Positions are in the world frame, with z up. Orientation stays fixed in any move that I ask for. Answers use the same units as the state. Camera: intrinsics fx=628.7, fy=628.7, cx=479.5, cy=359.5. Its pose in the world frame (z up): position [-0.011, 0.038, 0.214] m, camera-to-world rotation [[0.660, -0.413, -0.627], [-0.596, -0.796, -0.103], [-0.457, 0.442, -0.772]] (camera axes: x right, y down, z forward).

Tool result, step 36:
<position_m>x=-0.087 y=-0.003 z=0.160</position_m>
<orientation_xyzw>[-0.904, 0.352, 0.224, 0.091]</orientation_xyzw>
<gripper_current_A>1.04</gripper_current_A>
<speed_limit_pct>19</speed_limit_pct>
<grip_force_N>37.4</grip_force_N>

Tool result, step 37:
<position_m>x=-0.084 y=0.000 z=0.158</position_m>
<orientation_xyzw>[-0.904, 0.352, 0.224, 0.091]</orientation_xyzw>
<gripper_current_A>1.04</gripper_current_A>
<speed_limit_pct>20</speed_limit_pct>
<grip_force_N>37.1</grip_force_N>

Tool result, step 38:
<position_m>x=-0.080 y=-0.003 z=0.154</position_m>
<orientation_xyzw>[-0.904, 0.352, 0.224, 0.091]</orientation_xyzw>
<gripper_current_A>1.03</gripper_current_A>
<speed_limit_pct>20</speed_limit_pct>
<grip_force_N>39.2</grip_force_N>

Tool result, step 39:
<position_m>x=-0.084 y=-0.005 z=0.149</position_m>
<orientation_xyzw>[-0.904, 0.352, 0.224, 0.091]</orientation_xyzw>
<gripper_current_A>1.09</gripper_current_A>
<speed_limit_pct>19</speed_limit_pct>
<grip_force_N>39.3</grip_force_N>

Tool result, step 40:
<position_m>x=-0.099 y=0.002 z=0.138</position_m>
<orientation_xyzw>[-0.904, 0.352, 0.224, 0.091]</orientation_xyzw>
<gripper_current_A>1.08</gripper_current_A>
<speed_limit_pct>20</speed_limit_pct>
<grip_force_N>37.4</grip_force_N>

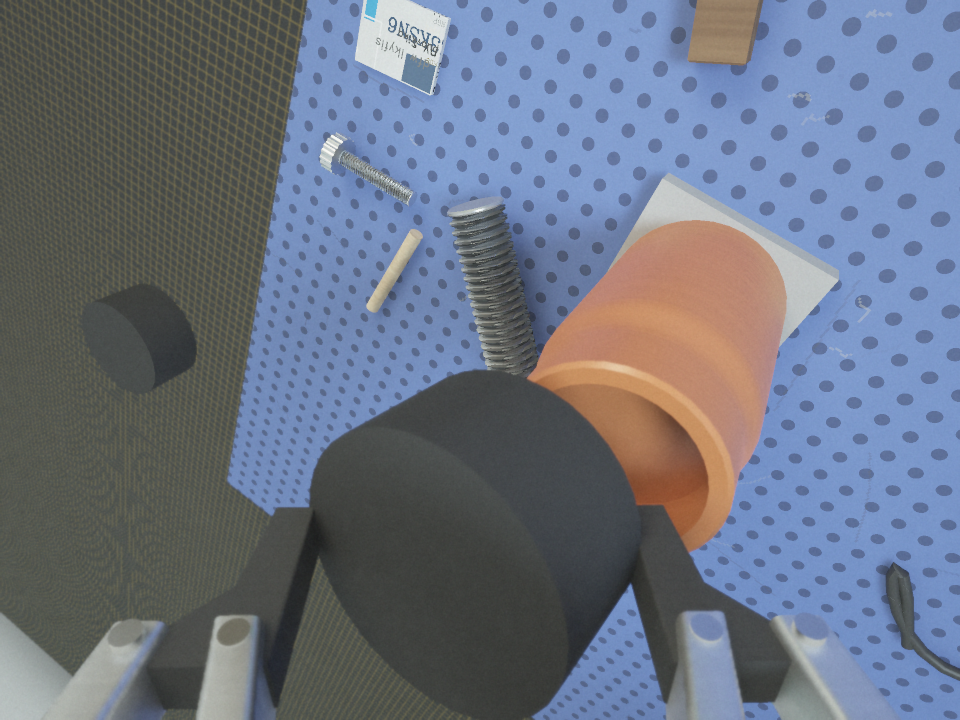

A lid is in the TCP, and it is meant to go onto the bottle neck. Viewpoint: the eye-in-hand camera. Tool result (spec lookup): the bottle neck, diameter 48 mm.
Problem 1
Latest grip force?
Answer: 37.4 N
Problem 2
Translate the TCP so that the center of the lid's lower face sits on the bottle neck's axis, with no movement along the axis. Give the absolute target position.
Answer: x=-0.086 y=-0.006 z=0.138
